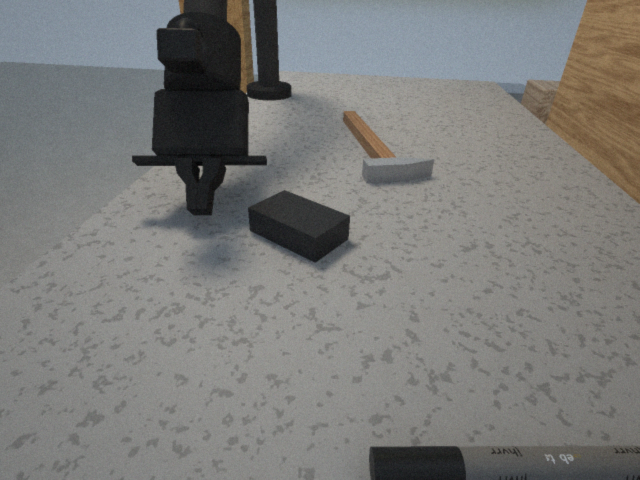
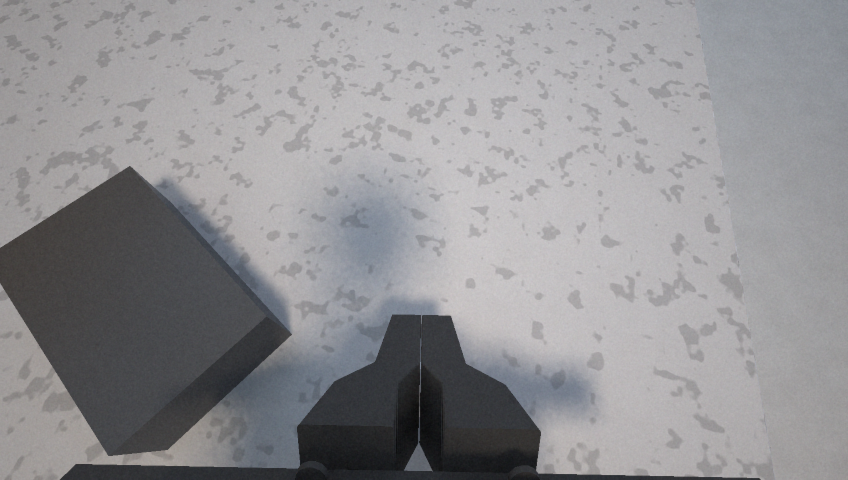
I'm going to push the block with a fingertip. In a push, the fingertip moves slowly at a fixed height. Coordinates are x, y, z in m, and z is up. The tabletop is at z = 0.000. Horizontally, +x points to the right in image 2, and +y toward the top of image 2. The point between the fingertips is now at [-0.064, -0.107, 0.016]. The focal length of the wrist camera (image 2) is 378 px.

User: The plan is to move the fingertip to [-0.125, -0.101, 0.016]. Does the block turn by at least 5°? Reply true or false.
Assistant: false

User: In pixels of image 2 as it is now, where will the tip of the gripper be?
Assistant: [219, 328]
